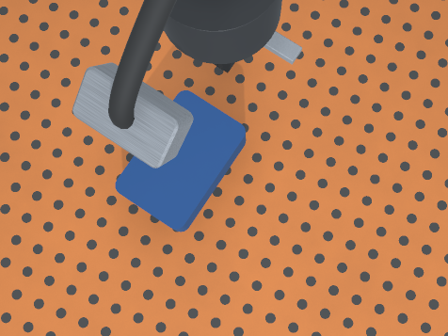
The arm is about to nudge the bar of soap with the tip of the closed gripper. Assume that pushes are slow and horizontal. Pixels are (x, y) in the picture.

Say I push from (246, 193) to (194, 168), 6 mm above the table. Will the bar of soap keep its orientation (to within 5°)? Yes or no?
Yes
